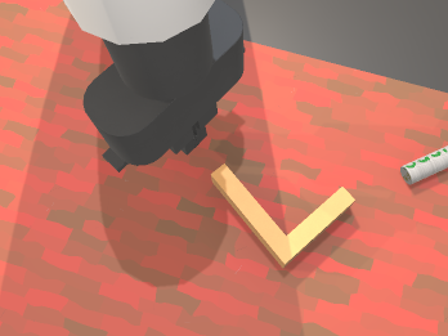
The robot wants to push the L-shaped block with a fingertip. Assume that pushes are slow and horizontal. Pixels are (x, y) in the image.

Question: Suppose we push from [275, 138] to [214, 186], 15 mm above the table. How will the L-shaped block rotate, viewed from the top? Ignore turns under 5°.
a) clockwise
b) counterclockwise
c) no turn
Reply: b
